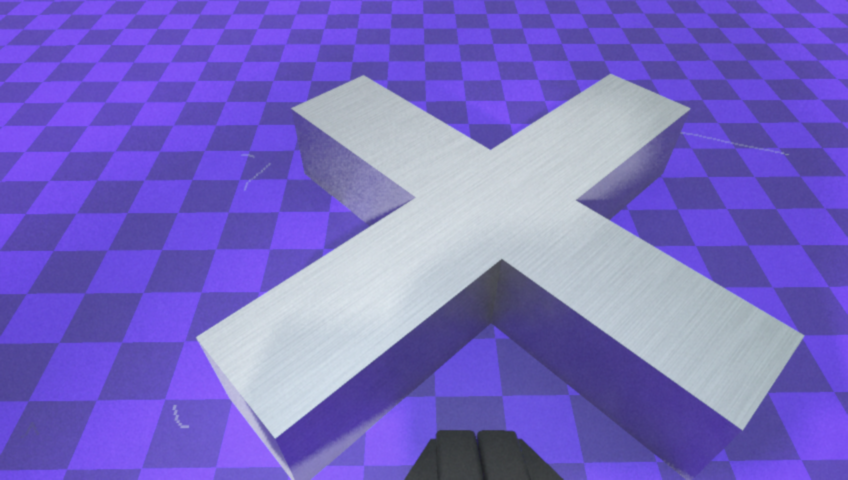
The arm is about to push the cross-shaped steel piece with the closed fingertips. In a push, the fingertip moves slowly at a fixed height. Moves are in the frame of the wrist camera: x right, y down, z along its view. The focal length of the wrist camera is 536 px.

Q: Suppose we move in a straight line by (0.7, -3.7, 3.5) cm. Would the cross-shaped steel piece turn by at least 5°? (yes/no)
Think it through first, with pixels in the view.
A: The push goes from (475, 452) to (491, 252).
In the view, it goes mostly up.
The center of mass is at (490, 234). Projected to the push's height, it's at (491, 226).
The push's line passes through the center of mass.
Pushing up, through the center of mass, slides it with almost no turn.
Answer: no
